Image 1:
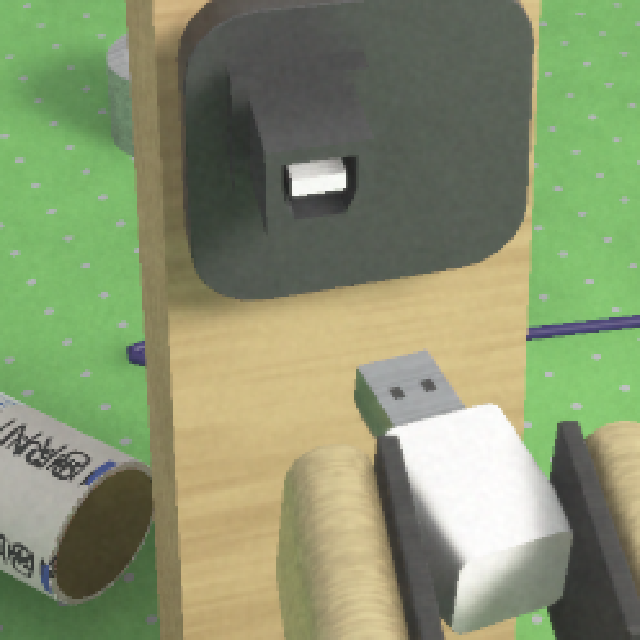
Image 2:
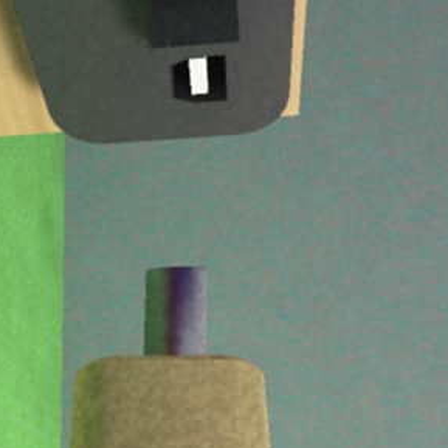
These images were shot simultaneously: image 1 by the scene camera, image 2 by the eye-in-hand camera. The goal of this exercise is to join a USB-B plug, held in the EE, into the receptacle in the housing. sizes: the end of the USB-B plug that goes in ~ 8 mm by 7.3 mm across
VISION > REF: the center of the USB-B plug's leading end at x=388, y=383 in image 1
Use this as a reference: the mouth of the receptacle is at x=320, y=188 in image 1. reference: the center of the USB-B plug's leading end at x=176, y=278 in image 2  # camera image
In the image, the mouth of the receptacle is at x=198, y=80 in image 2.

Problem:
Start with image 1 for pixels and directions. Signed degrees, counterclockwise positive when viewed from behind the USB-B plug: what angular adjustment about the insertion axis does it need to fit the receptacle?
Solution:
+5
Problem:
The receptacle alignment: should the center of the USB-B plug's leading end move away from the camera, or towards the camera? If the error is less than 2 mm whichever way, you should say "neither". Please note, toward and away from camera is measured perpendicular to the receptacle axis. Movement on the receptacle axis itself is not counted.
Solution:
towards
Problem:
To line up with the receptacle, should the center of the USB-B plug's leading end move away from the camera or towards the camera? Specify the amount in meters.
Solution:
0.004 m towards
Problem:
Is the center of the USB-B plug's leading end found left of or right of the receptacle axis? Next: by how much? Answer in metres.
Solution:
0.001 m right
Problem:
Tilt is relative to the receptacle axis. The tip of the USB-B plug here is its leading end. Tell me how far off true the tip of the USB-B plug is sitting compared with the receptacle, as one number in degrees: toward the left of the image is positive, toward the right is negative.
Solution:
10°
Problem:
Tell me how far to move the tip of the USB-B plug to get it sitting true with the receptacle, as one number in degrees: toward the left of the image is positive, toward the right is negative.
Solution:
-10°
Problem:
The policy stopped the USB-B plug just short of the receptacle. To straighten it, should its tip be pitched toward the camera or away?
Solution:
Its tip should be pitched away from the camera.
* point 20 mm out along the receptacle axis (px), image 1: x=352, y=288
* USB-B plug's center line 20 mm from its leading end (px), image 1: x=465, y=505
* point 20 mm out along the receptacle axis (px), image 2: x=201, y=189
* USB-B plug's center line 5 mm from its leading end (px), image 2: x=175, y=315
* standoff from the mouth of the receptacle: 0.033 m
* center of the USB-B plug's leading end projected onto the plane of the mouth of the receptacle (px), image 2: x=174, y=89
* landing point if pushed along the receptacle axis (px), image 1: x=332, y=211
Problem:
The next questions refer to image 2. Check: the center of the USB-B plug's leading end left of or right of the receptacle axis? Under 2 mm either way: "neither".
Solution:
left
